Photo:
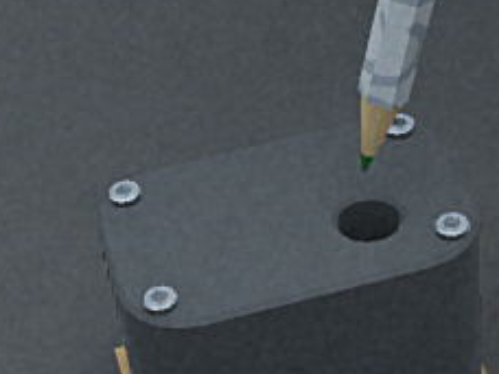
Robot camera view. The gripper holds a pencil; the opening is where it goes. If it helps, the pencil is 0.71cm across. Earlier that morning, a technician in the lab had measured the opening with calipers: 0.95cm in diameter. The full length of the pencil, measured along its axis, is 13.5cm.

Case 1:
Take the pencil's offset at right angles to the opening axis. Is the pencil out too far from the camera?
Yes

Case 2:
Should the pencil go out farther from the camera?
No

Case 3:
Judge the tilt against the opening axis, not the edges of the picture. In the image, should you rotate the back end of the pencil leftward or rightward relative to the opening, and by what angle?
Leftward, 15°

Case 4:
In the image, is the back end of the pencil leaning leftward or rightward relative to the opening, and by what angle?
Rightward, 15°

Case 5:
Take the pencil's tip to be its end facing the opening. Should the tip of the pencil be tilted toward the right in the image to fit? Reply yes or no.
yes
